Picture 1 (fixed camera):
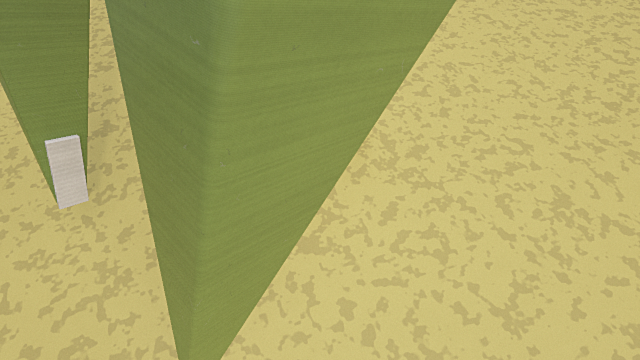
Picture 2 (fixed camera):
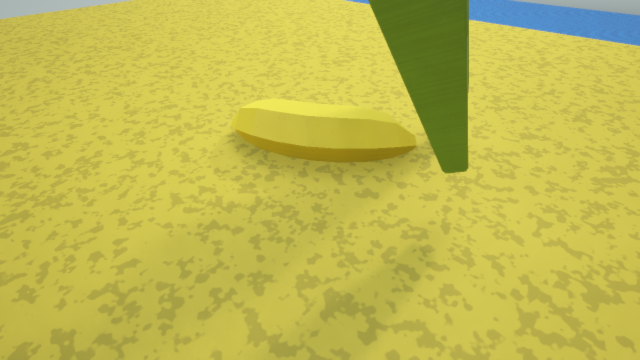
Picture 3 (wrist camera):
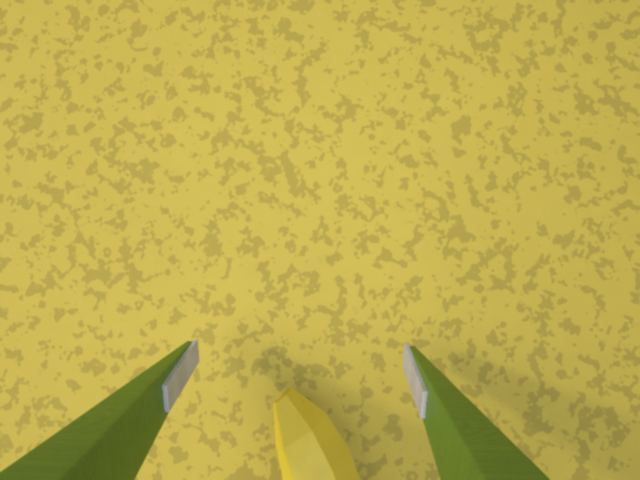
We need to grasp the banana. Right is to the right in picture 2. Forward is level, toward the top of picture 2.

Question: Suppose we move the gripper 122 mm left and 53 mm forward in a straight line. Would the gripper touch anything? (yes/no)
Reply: no
